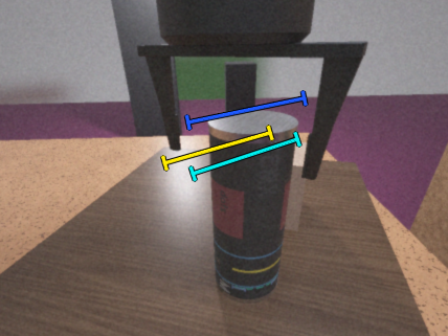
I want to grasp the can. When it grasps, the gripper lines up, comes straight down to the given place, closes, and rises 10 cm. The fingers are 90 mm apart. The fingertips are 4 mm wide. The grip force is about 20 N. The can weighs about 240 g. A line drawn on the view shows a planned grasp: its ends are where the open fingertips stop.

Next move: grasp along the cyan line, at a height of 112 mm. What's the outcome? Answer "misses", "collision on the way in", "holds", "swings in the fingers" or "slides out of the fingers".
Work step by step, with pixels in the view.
Open fingertips: (192, 173) and (297, 139)
Way in: clear.
The fingers overlap it by 22 mm from their tips.
Width at the pads: 52 mm
Once gripped, the pads press on it head-on.
Weight: about 240 g
Center of mass: (248, 212), 1 mm horizontally from the middle of where it's gripped
The pads can hold that.
Answer: holds
